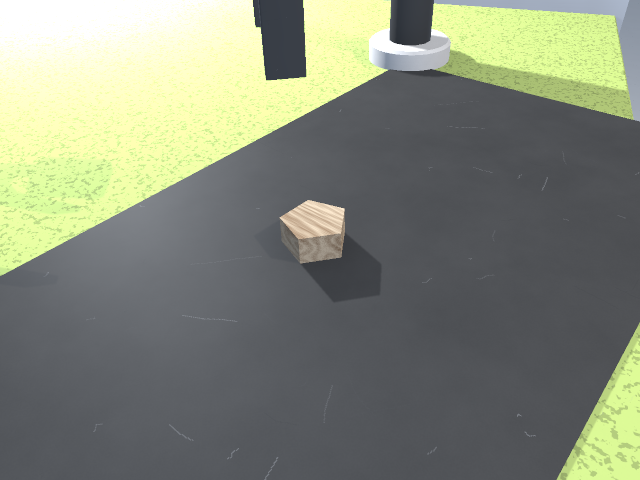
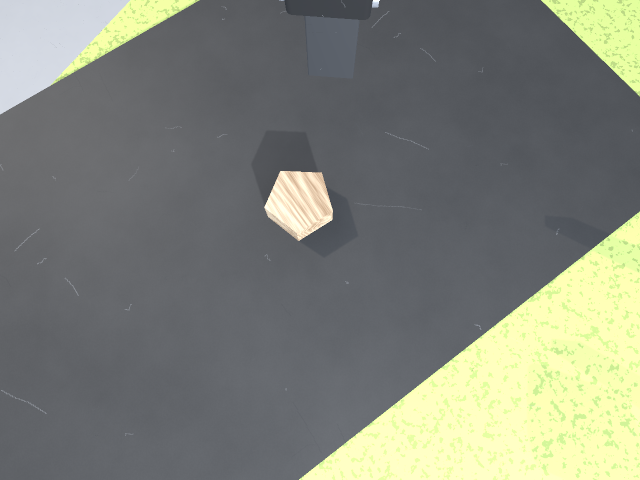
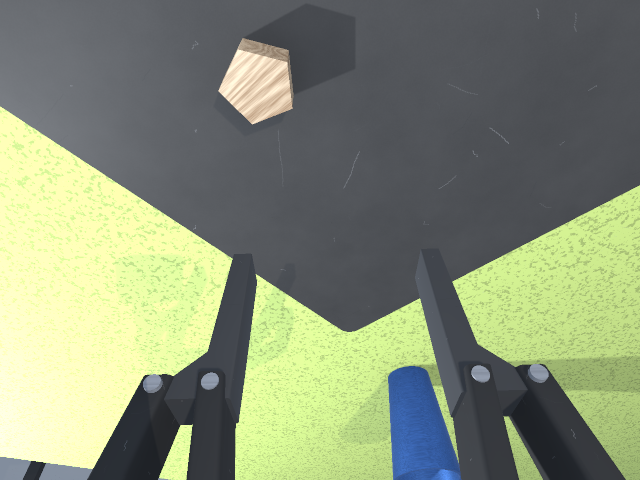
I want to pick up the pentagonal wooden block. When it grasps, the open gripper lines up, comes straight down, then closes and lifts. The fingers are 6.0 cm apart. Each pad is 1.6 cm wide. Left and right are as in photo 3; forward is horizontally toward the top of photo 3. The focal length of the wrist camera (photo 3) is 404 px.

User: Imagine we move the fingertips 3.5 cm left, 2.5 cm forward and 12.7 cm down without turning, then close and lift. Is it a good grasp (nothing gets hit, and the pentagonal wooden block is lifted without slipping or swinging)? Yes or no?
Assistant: Yes

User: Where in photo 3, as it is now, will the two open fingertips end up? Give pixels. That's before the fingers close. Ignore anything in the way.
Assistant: (210, 72) and (318, 69)

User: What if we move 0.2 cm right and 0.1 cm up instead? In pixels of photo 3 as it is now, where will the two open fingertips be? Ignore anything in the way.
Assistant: (258, 271) and (422, 266)

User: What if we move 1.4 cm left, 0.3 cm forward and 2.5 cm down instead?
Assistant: (224, 218) and (371, 214)

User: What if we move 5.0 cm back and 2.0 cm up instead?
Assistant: (262, 387) and (407, 383)

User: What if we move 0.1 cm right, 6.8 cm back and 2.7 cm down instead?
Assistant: (274, 319) and (387, 316)

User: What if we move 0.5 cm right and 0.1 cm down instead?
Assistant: (269, 267) and (432, 262)

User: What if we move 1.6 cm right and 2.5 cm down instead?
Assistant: (300, 224) and (445, 220)

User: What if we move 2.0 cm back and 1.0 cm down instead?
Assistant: (262, 283) and (405, 279)
